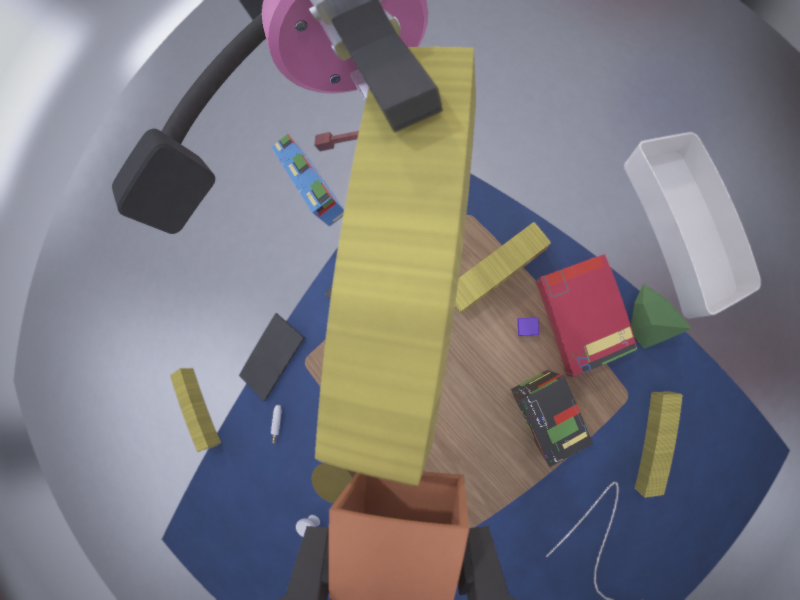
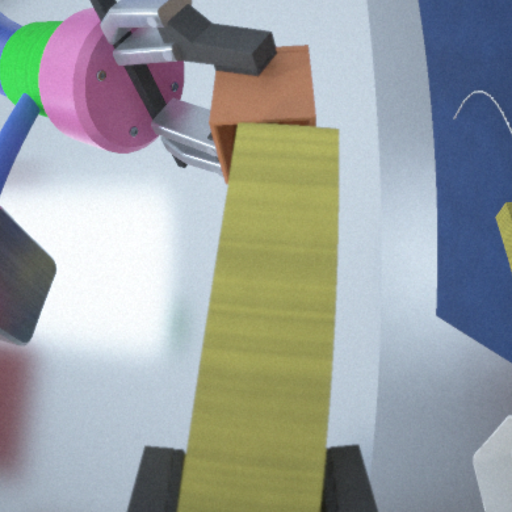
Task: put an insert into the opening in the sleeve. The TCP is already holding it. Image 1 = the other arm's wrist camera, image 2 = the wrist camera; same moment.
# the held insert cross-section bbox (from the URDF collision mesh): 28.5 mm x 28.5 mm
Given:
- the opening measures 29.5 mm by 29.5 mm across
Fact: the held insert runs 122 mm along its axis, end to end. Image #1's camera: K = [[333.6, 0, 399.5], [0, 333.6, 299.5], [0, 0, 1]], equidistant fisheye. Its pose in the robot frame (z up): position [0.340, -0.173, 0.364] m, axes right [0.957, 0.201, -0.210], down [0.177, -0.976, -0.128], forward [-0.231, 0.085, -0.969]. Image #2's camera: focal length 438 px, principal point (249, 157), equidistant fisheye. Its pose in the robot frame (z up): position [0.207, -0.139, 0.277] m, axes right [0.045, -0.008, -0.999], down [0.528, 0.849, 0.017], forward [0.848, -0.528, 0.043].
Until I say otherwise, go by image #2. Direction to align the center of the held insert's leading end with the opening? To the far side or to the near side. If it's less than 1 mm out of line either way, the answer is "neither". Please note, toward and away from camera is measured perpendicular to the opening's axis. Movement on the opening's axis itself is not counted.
Far side

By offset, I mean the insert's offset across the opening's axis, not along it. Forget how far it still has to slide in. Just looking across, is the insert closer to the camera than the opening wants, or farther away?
closer

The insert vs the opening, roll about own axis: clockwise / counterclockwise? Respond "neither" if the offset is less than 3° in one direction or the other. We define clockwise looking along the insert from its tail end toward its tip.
Clockwise

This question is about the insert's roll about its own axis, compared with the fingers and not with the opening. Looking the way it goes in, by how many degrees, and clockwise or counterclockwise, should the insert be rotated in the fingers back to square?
It should be rotated 3° clockwise back to square.

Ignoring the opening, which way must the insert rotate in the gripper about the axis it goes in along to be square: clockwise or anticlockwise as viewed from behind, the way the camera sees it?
clockwise

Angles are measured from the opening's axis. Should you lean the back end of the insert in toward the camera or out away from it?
toward

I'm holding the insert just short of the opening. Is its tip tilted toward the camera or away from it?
Toward the camera.

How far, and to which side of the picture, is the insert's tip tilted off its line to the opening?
5° to the right

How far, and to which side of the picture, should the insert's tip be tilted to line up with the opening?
5° to the left
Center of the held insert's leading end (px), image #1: (379, 455)
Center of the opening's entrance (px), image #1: (406, 492)
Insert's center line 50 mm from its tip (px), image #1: (402, 288)
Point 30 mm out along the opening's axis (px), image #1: (416, 390)
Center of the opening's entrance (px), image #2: (266, 153)
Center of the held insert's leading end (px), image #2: (288, 151)
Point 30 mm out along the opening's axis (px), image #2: (265, 232)
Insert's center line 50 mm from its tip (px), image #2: (273, 311)
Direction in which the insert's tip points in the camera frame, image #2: [0.12, -0.82, 0.56]
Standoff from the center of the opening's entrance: 0.8 cm
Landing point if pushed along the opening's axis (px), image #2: (287, 133)
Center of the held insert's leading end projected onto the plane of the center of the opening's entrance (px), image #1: (377, 477)
